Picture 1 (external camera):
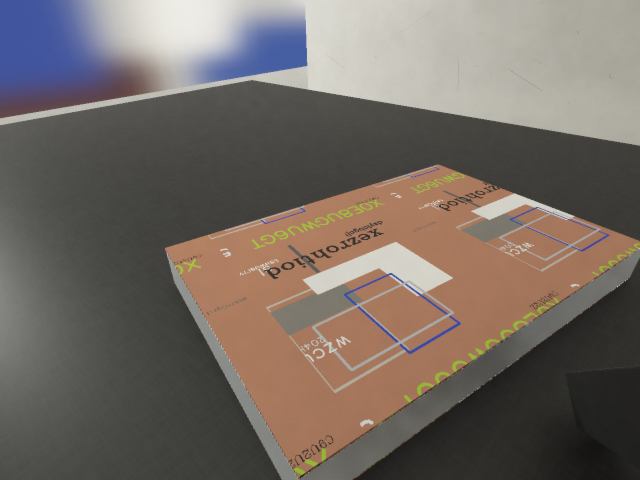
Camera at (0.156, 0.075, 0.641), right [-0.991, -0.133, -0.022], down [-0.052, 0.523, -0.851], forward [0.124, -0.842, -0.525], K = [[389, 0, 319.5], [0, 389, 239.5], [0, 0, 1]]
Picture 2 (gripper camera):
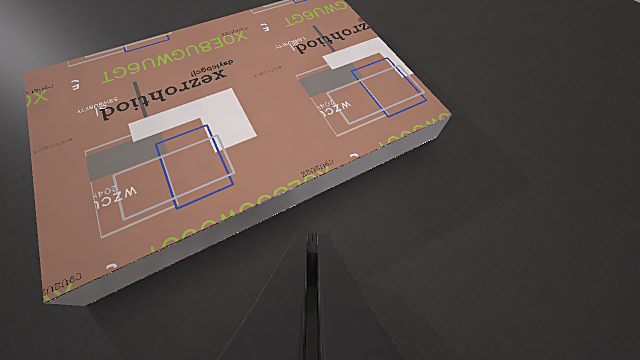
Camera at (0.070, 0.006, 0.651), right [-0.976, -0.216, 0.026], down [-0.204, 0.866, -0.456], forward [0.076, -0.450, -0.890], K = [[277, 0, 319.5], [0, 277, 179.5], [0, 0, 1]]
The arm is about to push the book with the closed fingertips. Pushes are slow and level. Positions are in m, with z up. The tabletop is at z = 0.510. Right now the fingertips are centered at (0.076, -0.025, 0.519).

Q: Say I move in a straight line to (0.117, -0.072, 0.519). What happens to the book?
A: It slides along with almost no turn.
